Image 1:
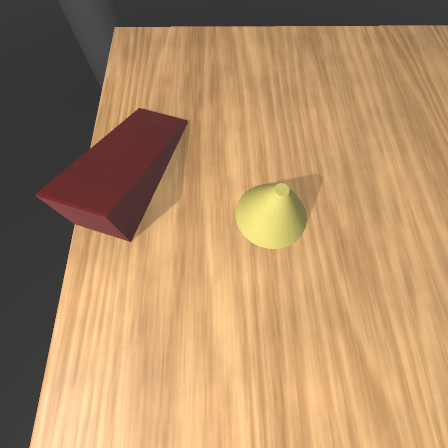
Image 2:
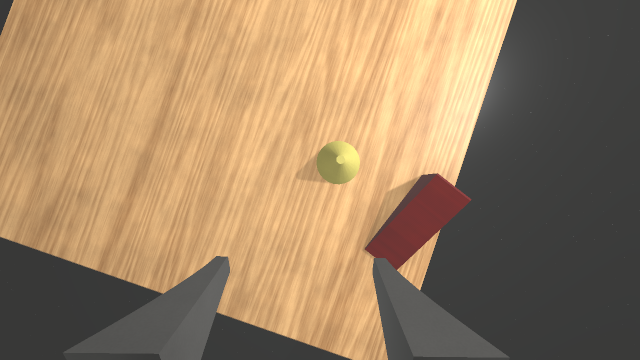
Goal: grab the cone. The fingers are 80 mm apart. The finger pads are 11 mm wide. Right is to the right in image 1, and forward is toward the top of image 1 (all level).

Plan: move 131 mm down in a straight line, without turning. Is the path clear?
Yes
